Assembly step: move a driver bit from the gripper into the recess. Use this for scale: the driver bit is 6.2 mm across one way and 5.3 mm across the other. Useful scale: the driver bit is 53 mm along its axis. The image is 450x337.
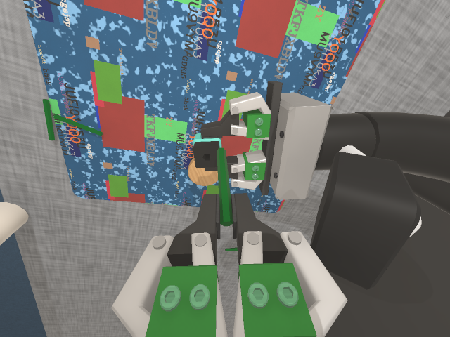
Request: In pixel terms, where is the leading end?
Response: (221, 150)
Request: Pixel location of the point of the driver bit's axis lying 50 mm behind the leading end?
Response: (226, 218)
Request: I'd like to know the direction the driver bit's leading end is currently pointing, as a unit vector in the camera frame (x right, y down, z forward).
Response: [-0.06, -0.69, 0.72]
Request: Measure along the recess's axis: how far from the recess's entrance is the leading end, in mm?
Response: 6.7 mm
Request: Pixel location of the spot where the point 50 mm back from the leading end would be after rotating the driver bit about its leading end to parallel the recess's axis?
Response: (221, 201)
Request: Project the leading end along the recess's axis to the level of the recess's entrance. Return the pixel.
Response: (221, 146)
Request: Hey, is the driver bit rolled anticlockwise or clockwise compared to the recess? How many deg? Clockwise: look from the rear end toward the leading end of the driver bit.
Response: Unclear from this view: probably between 5° clockwise and 28° anticlockwise. A closer look or another angle would help.
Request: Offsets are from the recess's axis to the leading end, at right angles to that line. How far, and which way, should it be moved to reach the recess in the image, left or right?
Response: 9.7 mm left
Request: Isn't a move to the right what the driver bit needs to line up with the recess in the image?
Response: No
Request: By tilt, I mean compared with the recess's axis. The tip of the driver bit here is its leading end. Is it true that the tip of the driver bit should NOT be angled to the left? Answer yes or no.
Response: yes
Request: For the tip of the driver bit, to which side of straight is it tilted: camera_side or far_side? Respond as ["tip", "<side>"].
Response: ["tip", "camera_side"]
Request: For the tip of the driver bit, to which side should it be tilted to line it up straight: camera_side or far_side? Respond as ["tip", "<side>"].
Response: ["tip", "far_side"]
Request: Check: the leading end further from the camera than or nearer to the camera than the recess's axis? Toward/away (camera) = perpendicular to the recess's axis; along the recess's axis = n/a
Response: nearer
